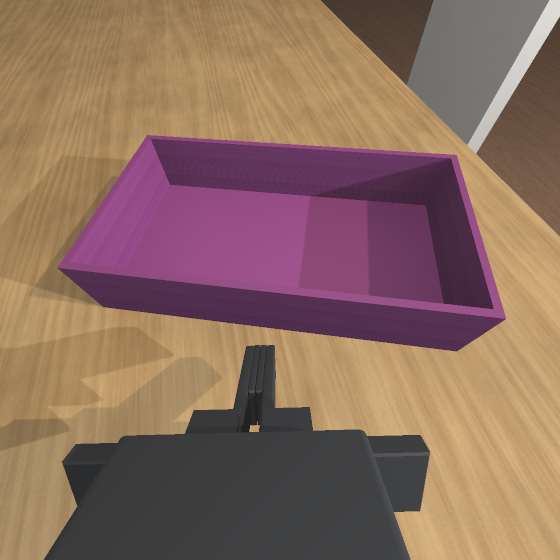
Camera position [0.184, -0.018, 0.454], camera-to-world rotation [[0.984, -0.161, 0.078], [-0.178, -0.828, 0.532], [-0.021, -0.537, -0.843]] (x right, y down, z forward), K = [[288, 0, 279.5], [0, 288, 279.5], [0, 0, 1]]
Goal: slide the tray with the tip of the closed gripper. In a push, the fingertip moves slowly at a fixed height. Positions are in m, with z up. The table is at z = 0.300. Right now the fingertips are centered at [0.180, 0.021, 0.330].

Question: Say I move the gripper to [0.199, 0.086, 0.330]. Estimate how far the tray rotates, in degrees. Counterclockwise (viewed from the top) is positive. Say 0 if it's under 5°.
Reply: 0

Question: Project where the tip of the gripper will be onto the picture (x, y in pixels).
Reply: [277, 240]

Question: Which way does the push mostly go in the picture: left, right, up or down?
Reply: up

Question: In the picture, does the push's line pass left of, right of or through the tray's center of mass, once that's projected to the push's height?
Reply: Through it
